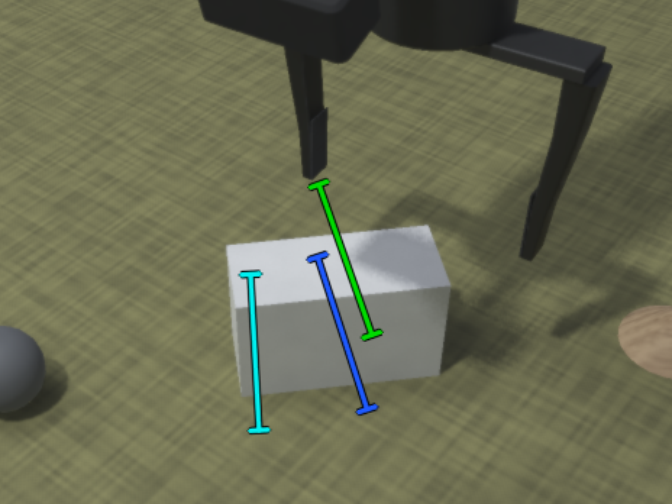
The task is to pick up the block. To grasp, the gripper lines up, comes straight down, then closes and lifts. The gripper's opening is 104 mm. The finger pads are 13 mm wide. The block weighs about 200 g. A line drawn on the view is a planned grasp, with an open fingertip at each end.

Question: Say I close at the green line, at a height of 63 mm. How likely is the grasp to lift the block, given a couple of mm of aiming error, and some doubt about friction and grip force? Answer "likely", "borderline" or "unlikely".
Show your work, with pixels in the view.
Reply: Open fingertips: (318, 184) and (372, 334)
Way in: clear.
Between the pads: nothing. They close 6 mm short of it.
Answer: unlikely
